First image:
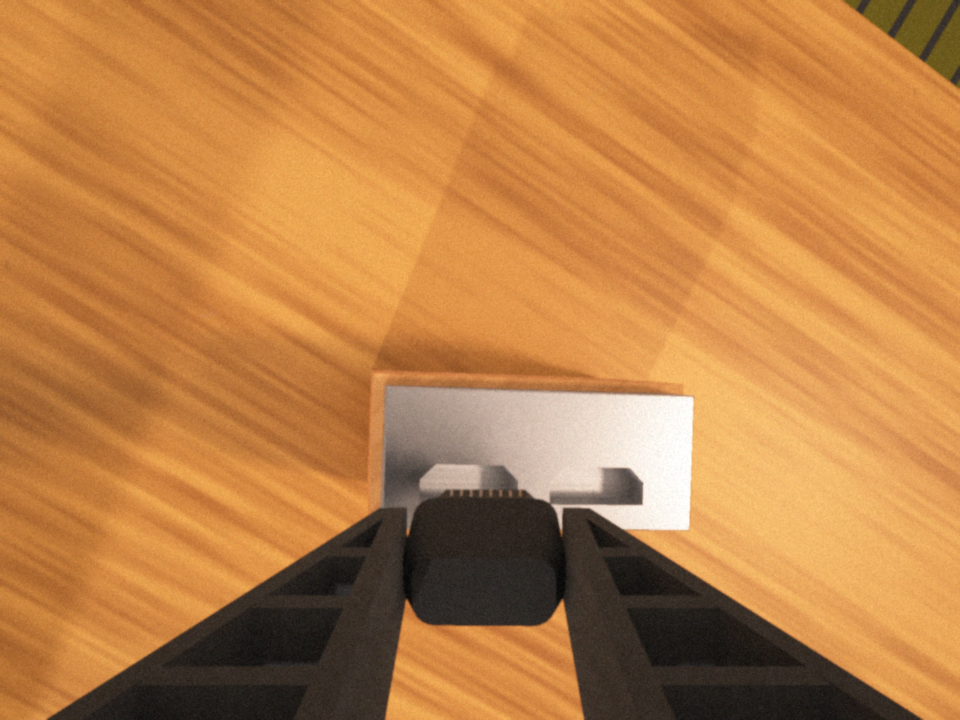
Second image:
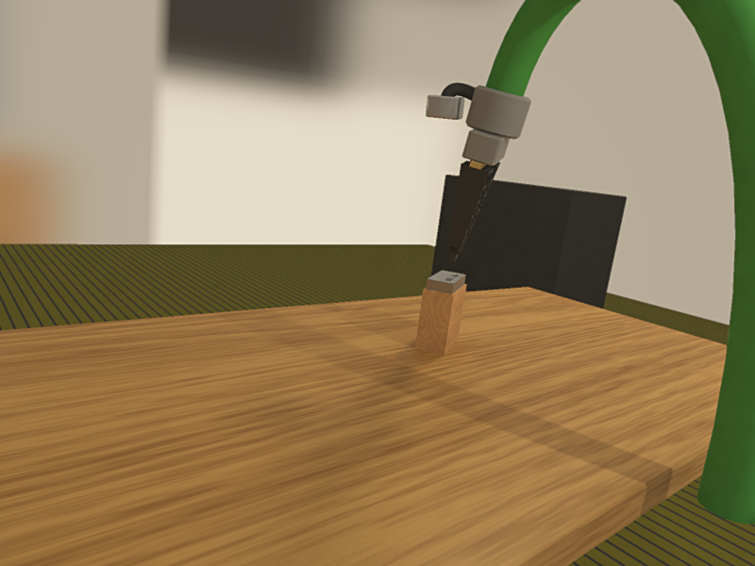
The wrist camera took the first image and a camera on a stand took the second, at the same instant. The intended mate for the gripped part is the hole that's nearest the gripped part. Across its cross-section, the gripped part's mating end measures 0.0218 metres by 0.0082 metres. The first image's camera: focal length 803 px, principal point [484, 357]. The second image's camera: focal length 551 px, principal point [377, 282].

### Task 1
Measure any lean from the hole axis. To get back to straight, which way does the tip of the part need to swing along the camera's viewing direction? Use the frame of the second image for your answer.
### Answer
Toward the camera
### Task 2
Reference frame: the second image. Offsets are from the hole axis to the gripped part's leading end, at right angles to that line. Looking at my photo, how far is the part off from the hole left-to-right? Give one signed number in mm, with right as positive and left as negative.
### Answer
+1 mm
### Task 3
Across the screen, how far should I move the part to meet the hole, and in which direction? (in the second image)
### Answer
1 mm to the left
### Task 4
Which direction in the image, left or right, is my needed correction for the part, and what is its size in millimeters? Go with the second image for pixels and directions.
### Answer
Left, 1 mm
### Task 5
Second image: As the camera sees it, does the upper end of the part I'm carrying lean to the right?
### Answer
Yes
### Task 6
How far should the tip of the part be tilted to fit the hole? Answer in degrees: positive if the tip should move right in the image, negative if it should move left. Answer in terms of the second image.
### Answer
+9.9°
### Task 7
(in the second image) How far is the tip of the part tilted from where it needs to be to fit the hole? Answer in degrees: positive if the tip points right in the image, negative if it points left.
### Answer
-9.9°
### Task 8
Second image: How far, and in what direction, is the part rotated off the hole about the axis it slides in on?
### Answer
2.8 degrees counterclockwise
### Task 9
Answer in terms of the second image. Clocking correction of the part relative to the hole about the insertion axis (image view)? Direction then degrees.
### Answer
CW 2.8 deg
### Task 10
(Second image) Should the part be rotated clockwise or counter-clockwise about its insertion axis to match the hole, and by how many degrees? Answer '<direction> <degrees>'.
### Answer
clockwise 2.8
